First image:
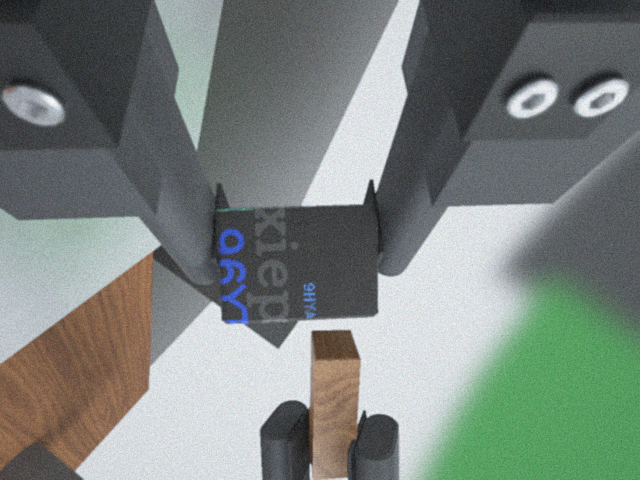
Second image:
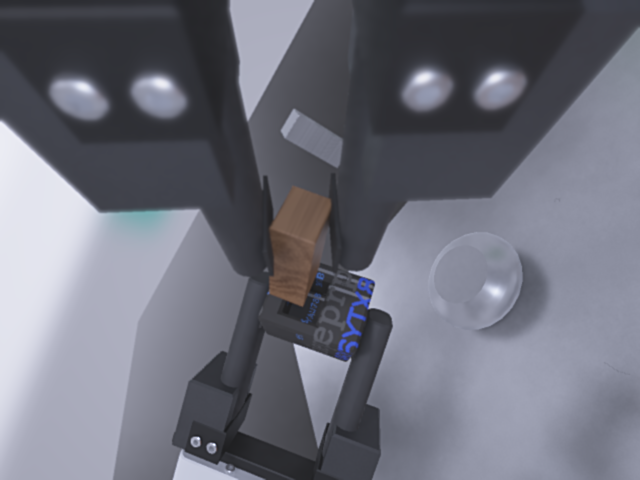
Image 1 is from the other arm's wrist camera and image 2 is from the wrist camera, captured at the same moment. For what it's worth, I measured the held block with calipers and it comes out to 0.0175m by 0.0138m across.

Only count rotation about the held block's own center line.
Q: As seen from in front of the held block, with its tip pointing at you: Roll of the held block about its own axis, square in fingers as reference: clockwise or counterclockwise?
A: Counterclockwise

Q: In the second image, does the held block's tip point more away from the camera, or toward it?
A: Away

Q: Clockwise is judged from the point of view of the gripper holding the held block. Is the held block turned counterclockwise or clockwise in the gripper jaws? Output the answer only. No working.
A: Clockwise
